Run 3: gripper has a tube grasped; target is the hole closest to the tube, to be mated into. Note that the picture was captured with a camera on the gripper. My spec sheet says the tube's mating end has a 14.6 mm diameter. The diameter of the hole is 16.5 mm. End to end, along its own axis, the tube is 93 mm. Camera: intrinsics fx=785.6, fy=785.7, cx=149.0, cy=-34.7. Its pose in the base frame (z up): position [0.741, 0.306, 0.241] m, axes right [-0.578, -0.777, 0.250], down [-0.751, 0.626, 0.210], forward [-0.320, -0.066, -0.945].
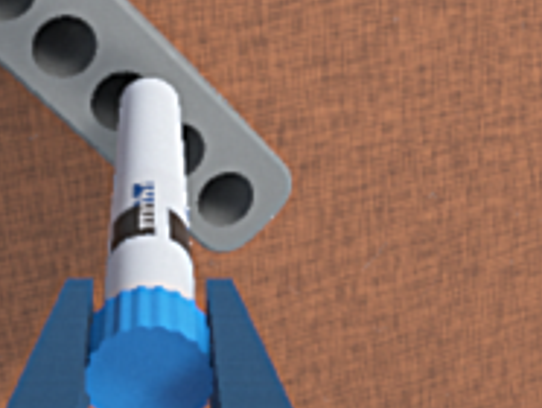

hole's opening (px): (122, 101)
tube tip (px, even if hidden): (149, 103)
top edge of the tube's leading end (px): (149, 79)
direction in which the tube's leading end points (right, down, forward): [0.00, -0.25, 0.97]
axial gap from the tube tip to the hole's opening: 3.5 mm
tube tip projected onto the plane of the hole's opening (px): (145, 98)
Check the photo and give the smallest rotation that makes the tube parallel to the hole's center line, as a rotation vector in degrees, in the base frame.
[13, -7, 0]
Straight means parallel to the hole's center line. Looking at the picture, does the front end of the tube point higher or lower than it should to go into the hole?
higher
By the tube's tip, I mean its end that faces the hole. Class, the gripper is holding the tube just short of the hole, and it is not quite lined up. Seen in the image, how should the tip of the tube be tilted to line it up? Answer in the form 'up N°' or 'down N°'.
down 2°
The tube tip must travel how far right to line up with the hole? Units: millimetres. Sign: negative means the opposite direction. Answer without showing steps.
-6.3
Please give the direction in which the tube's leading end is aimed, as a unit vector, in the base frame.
[-0.12, -0.22, -0.97]
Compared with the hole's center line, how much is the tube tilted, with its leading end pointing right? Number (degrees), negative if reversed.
14
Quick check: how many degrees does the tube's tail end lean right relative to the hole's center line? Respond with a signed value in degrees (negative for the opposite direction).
-14
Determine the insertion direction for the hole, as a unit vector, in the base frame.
[0.00, 0.00, -1.00]
